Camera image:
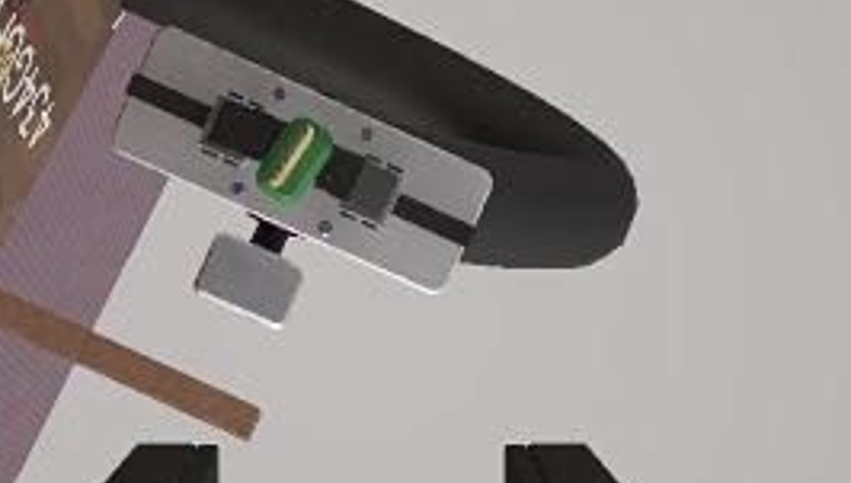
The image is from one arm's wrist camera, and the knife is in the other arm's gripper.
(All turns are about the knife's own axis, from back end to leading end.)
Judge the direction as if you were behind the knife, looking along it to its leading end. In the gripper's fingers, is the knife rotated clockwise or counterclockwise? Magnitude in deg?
Counterclockwise, 10°

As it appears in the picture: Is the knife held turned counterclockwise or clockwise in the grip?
Clockwise

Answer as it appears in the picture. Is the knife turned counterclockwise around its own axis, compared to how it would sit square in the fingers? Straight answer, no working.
No

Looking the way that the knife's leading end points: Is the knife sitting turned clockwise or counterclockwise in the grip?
Counterclockwise
